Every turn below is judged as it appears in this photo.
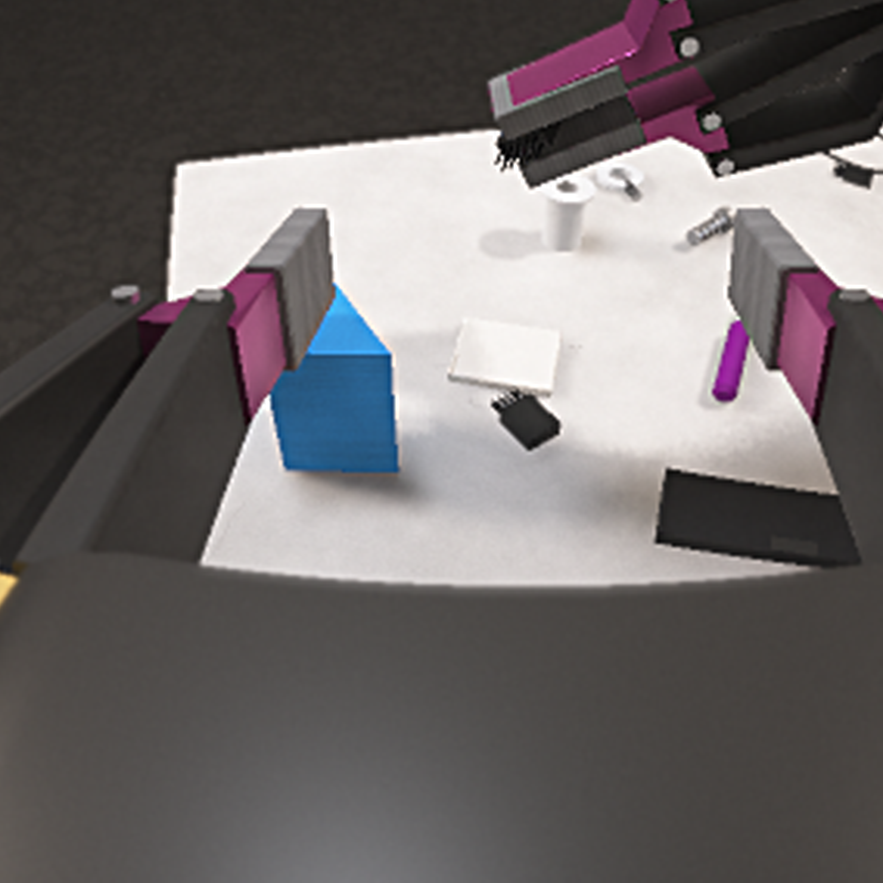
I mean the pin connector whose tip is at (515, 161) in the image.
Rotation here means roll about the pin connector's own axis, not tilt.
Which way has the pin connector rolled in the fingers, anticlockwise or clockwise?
anticlockwise
